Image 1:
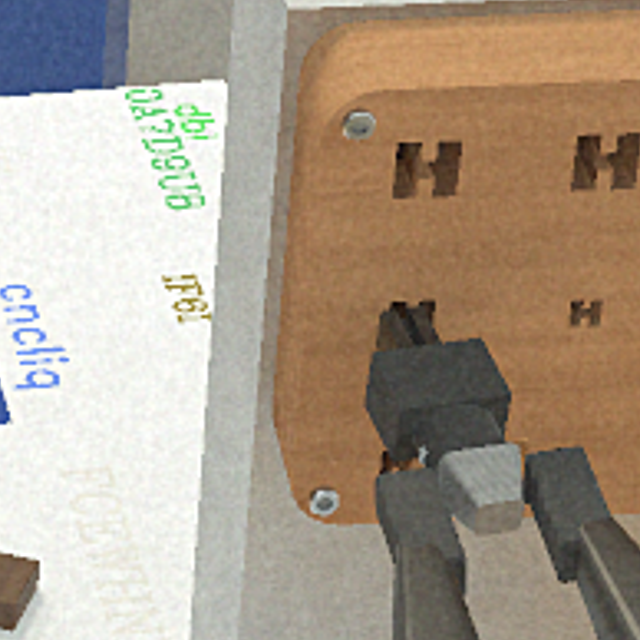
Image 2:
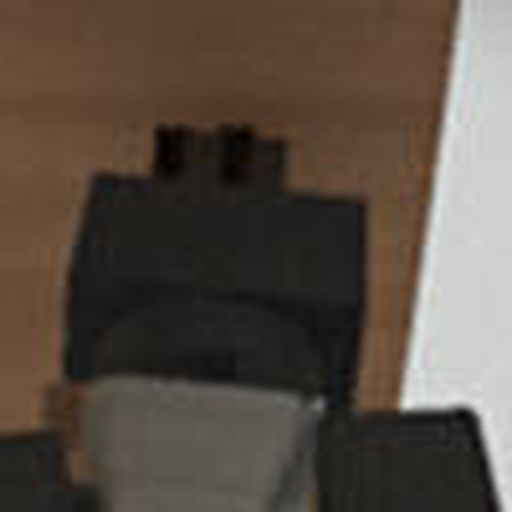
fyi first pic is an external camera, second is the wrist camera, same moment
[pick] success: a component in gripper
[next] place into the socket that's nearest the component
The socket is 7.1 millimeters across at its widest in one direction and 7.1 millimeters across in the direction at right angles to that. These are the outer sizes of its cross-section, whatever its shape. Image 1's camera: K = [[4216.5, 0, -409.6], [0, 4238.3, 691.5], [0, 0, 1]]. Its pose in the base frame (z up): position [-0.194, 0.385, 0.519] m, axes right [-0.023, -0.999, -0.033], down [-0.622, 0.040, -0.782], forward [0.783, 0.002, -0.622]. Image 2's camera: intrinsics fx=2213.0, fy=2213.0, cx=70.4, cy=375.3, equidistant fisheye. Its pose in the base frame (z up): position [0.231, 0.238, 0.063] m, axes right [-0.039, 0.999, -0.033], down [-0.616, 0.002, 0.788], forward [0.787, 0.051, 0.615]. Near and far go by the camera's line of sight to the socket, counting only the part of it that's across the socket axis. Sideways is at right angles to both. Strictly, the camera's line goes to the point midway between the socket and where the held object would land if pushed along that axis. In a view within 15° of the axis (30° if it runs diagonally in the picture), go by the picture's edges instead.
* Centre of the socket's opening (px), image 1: (411, 320)
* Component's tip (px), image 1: (398, 324)
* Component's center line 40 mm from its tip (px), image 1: (484, 490)
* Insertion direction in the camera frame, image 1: [-0.02, -0.62, 0.78]
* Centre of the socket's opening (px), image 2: (202, 168)
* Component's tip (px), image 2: (235, 177)
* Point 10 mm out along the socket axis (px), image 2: (215, 250)
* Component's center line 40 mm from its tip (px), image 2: (190, 505)
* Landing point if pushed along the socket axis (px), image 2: (234, 169)
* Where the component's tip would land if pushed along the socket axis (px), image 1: (397, 320)

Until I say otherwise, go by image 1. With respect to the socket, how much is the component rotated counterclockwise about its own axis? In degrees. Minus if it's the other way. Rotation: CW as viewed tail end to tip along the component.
0

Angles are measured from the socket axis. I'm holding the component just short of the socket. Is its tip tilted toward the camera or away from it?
Toward the camera.

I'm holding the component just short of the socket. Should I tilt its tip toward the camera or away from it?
Away from the camera.

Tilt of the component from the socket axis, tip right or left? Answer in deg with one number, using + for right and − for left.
-7

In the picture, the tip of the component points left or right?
left

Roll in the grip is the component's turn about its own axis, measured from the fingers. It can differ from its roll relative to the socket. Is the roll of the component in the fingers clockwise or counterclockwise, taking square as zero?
Clockwise

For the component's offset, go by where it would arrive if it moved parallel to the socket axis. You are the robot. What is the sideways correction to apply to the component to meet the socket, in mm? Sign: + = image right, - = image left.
+2 mm

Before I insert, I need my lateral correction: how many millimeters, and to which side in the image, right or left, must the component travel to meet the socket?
2 mm, right

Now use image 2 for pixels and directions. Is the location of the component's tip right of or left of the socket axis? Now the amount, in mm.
Right, 2 mm

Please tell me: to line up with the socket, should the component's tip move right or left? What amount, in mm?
Left, 2 mm
